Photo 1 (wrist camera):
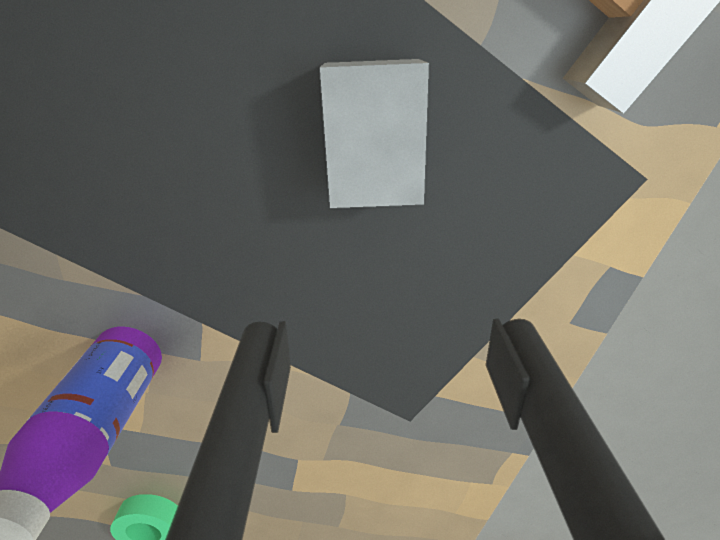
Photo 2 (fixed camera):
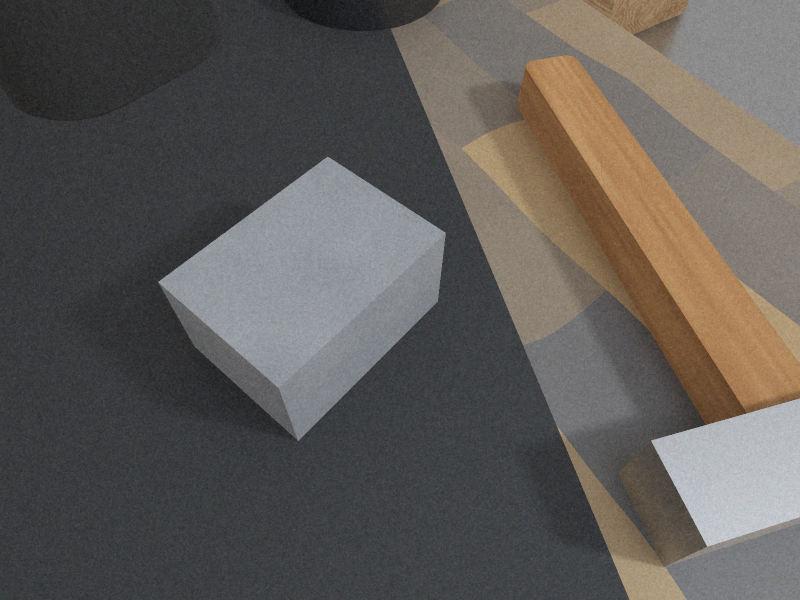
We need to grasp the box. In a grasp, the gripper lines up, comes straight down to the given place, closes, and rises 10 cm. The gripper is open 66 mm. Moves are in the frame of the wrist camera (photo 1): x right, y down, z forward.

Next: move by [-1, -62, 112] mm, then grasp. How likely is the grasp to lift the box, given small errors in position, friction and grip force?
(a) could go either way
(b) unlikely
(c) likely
a
